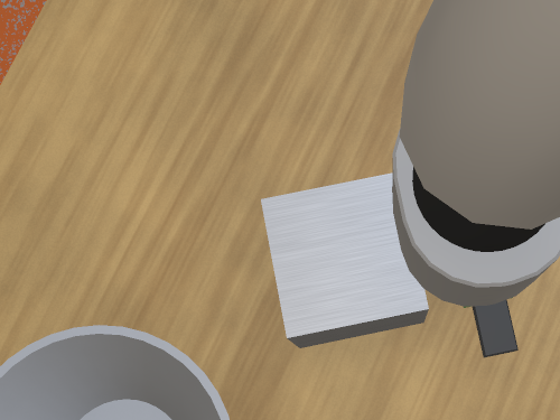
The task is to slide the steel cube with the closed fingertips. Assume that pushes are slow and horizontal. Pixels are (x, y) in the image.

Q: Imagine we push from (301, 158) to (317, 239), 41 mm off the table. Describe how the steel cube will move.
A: It slides, and turns counterclockwise by about 10° (seen from above).
